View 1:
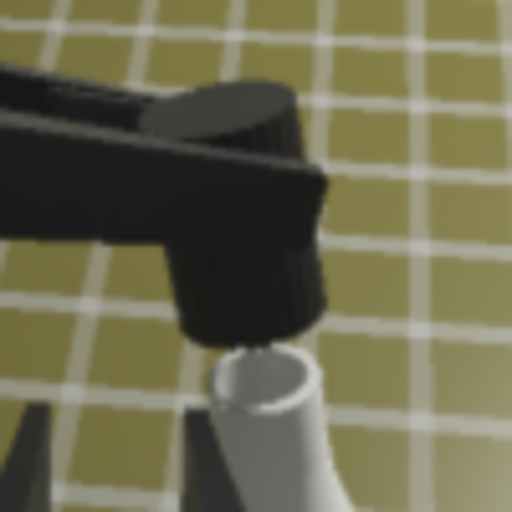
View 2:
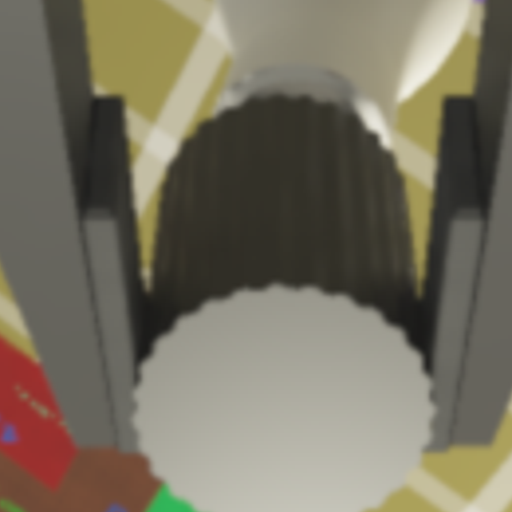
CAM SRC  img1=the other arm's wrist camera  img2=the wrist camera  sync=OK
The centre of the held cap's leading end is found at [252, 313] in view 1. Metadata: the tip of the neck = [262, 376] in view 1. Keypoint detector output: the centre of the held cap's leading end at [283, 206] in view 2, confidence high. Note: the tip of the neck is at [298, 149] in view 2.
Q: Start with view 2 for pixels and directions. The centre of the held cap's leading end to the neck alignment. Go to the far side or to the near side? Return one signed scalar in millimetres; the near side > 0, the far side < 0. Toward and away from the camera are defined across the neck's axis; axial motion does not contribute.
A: 0.0
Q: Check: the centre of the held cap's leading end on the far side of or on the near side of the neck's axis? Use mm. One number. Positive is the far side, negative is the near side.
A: 0.0
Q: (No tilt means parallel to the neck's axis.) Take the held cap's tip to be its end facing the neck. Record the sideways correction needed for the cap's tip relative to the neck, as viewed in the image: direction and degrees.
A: Right, 7°
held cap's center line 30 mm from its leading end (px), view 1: [218, 118]
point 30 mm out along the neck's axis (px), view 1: [236, 202]
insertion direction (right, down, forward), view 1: [0.16, 0.82, 0.55]
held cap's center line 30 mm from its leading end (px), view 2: [283, 403]
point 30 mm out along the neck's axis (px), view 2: [255, 316]
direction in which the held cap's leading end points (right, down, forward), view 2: [0.00, -0.54, 0.84]
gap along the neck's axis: 11.4 mm
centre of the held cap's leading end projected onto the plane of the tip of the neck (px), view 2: [298, 149]
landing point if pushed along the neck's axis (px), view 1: [262, 376]
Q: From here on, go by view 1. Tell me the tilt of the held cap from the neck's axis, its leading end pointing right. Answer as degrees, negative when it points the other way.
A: +2
